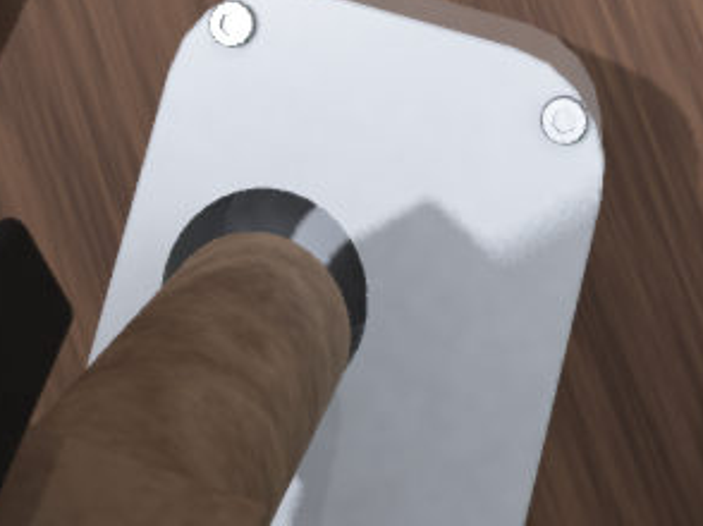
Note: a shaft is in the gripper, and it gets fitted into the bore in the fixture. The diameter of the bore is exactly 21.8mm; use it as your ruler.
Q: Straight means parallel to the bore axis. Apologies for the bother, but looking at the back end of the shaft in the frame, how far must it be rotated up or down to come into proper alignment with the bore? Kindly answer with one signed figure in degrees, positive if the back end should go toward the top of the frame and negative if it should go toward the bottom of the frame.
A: +5°
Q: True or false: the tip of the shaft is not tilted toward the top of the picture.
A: False
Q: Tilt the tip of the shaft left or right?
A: Left
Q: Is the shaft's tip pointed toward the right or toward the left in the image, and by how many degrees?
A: Toward the right, 2°
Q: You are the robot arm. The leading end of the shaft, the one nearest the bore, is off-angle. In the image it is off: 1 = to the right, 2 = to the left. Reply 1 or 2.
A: 1
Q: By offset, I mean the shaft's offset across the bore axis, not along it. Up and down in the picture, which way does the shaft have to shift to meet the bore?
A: Up
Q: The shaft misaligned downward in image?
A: Yes
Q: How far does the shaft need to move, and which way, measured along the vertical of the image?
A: 1.3 mm toward the top
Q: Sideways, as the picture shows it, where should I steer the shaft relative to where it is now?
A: Further left
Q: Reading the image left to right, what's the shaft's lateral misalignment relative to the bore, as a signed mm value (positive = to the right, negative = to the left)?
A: +0.7 mm
